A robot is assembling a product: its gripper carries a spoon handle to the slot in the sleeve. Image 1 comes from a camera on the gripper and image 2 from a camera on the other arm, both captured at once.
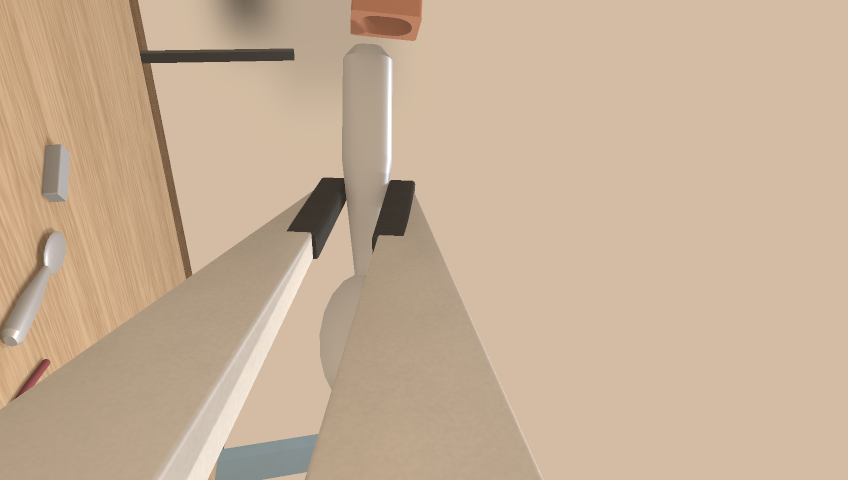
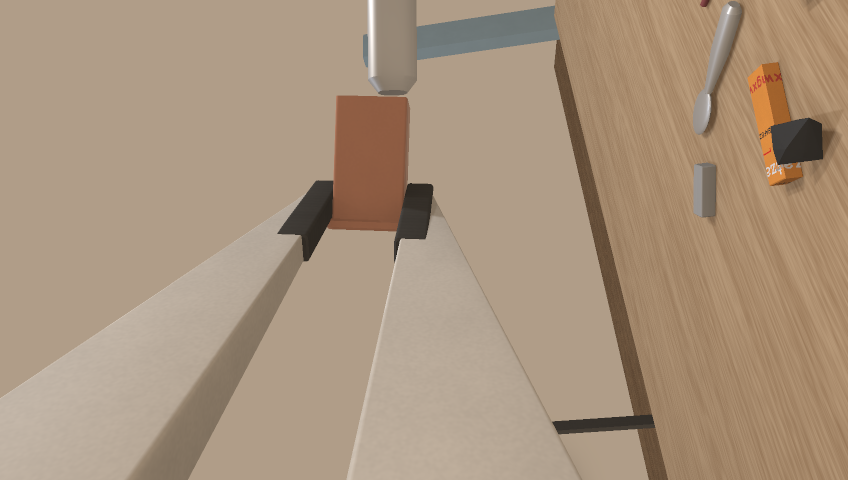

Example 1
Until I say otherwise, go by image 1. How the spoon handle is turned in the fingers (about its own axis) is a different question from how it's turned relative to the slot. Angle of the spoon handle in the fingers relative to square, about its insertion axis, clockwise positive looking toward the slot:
+9.5°

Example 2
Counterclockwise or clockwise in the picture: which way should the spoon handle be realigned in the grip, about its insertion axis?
counterclockwise

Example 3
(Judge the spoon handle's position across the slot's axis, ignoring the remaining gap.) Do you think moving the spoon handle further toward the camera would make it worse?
No

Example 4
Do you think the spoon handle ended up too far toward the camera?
No

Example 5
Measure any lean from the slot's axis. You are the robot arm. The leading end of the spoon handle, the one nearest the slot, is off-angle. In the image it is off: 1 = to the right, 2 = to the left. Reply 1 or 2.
2

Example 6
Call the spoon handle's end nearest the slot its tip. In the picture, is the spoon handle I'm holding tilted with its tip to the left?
Yes

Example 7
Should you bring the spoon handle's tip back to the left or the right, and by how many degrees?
The right, 2.5°

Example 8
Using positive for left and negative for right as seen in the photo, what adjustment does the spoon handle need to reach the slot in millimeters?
-5 mm

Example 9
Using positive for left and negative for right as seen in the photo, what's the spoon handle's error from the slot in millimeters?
+5 mm

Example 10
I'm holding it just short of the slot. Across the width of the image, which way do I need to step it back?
To the right.
